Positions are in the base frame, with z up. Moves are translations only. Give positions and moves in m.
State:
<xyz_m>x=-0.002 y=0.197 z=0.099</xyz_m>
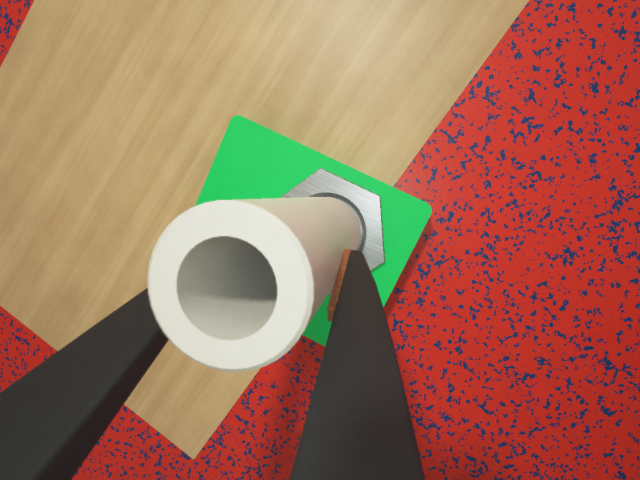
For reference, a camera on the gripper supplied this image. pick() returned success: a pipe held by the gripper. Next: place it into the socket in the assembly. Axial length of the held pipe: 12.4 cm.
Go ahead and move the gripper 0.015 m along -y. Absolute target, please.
x=-0.002 y=0.182 z=0.099
